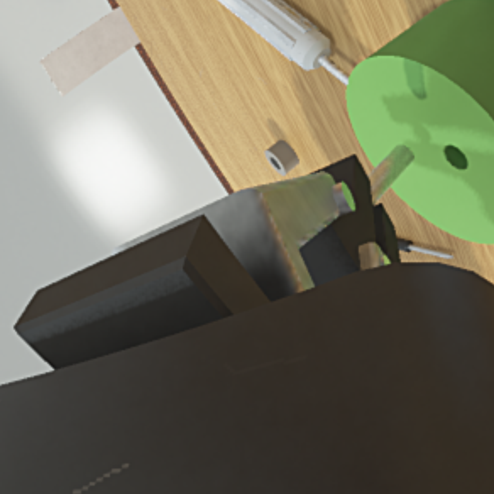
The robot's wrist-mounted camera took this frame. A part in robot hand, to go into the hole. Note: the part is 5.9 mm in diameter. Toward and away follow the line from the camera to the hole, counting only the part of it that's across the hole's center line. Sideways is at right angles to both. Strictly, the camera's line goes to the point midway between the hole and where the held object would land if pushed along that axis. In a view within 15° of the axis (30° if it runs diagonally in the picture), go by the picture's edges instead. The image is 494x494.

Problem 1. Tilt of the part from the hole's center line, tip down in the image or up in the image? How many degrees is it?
Up, 4°

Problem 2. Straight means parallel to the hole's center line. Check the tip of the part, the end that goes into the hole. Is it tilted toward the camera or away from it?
Away from it

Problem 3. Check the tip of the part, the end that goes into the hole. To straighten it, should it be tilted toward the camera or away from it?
Toward the camera

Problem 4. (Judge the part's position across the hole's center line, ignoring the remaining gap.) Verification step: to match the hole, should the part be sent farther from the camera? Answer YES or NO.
NO

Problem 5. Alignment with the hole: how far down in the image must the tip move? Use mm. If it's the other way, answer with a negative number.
+9.8

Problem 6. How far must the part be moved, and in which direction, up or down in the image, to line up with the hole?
9.8 mm down

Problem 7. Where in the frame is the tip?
(405, 152)

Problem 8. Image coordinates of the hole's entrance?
(455, 157)

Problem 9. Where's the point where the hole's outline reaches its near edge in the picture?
(461, 152)

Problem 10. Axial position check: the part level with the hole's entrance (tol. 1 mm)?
No

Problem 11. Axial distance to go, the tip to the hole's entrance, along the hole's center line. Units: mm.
8.6 mm

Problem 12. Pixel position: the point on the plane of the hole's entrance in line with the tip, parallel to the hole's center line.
(426, 133)

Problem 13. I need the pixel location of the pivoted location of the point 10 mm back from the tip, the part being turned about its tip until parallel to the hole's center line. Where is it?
(379, 176)
